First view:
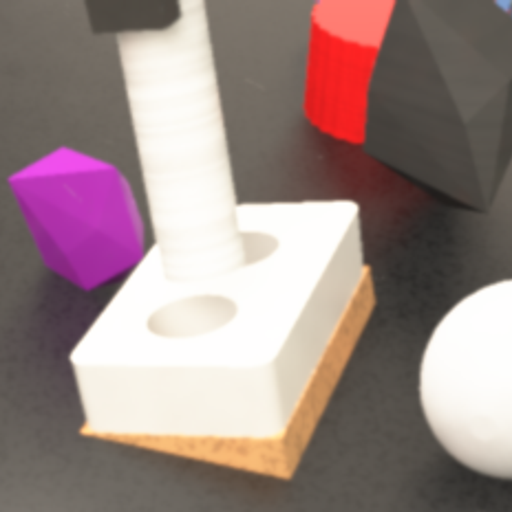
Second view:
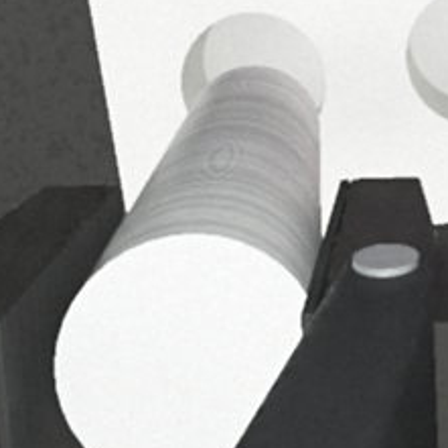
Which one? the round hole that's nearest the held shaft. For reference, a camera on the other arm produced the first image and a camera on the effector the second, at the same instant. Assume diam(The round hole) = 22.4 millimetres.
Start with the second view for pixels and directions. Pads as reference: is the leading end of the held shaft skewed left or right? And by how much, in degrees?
7 degrees left
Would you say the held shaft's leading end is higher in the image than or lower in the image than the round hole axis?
lower
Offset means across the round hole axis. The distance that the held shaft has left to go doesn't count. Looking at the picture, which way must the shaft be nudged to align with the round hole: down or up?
Up
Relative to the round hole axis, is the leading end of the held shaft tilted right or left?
left
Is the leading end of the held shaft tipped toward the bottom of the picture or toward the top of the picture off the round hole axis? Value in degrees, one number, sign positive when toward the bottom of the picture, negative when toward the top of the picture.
+4
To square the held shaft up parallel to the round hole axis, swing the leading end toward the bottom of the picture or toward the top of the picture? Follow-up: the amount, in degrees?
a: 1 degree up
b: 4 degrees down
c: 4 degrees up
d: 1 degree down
c
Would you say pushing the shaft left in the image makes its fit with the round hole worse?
No
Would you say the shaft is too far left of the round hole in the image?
No
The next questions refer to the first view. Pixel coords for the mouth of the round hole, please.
[192, 316]
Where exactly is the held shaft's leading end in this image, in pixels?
[204, 269]
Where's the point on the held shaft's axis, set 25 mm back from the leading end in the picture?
[184, 159]
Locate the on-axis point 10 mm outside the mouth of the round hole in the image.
[184, 276]
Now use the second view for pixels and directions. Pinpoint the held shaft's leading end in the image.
[254, 131]
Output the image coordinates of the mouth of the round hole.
[253, 84]
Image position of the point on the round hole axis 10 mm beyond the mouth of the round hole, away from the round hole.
[241, 100]
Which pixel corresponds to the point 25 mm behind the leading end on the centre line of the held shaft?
[243, 173]
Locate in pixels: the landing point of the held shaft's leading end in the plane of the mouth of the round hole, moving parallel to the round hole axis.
[266, 111]
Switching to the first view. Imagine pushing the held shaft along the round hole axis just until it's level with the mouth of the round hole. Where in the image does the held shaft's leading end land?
[211, 313]
